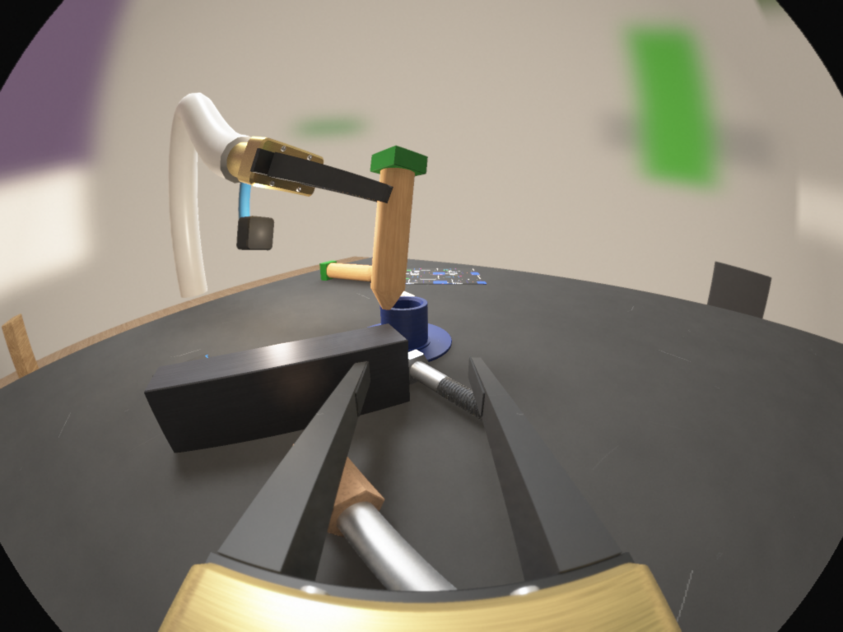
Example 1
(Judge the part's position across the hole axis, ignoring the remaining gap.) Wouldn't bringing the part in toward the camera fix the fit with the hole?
No

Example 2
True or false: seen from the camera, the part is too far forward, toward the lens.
True

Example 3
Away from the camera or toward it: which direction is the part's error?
Toward the camera.

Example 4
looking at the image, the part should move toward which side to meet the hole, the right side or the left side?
the right side

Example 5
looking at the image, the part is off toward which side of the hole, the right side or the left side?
the left side

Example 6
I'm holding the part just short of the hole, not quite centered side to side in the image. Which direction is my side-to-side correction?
Rightward.

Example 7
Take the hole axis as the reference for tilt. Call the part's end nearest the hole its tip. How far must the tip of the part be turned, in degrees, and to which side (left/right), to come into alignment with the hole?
6 degrees, right

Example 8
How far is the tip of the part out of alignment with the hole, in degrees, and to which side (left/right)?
6 degrees, left

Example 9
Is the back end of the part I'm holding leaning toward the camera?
No.

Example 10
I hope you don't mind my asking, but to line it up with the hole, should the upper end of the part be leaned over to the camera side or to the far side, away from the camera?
Camera side

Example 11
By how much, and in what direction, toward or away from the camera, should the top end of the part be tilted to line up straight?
8° toward the camera
